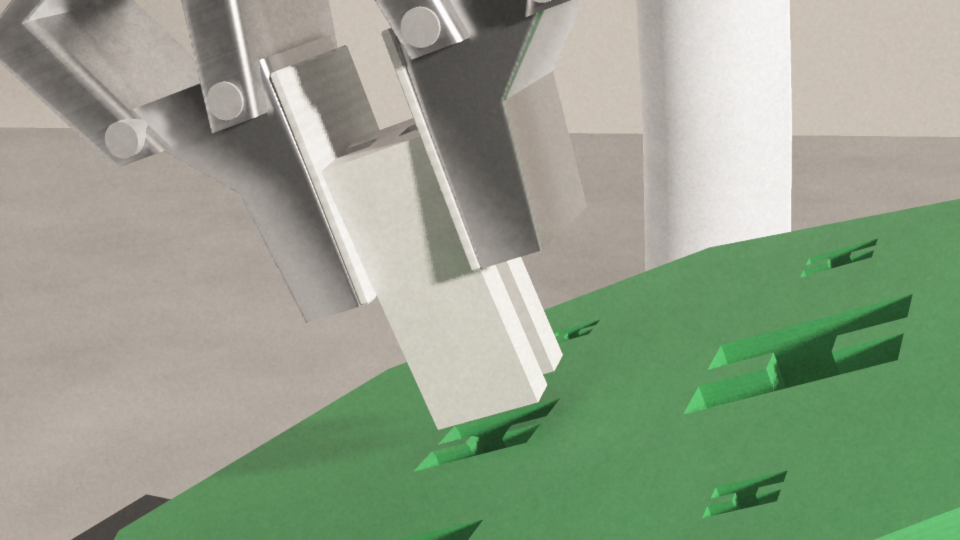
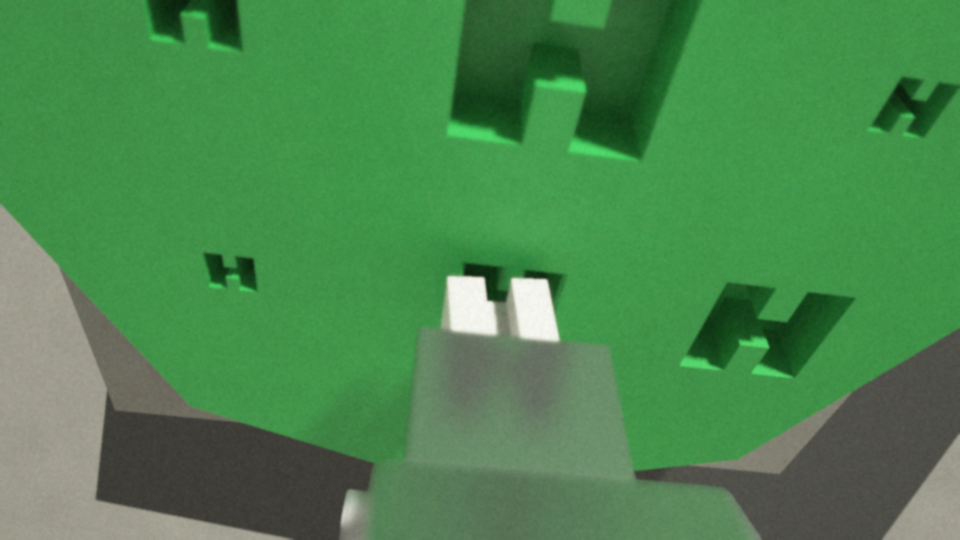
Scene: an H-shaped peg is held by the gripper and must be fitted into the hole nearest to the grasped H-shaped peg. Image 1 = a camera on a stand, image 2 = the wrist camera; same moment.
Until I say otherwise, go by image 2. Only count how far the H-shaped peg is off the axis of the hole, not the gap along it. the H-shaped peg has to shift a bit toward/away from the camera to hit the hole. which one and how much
away, 3 mm
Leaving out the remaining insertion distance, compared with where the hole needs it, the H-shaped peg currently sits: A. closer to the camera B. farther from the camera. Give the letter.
A
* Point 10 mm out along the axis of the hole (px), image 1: (460, 361)
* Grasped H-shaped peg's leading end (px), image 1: (501, 391)
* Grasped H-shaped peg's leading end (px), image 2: (490, 311)
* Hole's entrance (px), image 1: (488, 433)
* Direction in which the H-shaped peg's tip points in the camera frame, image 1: [0.39, 0.89, 0.25]
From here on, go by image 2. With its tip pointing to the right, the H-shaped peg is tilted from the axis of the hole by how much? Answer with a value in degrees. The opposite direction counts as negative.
-6
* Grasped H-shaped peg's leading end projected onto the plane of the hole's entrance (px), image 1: (512, 421)
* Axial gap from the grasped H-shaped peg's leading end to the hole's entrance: 4 mm
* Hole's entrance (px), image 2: (506, 304)
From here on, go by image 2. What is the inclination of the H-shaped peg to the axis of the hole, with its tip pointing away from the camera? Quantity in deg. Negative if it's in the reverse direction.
-1
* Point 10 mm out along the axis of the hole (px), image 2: (506, 355)
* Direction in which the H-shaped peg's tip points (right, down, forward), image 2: [-0.09, -0.71, 0.69]
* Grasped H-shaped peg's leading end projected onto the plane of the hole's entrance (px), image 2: (491, 290)
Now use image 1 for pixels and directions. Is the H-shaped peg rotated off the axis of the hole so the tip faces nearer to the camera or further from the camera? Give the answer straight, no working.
Further
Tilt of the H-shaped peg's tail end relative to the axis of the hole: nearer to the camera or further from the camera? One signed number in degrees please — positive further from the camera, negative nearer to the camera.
-5
